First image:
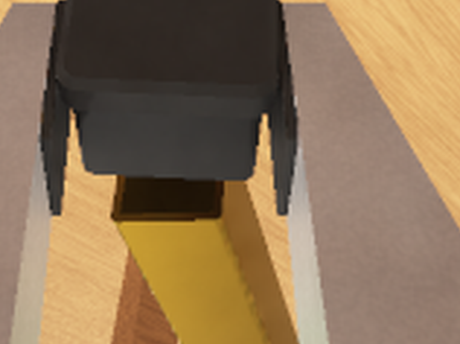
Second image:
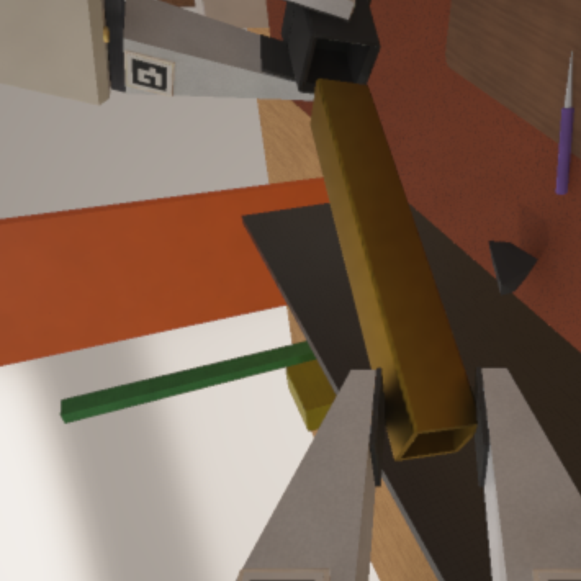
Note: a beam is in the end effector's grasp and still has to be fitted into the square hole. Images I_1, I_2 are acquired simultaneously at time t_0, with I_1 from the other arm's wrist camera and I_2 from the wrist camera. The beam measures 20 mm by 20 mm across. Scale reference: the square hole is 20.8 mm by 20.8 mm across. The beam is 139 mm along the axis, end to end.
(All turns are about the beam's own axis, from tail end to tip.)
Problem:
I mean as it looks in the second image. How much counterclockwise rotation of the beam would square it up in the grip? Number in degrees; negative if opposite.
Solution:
19.1
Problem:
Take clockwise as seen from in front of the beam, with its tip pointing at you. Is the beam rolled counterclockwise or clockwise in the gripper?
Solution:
counterclockwise
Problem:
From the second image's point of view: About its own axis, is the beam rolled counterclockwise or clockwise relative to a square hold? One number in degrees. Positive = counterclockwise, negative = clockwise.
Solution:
-19.1
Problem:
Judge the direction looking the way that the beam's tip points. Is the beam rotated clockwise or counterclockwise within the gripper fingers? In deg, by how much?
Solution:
clockwise, 19.1°
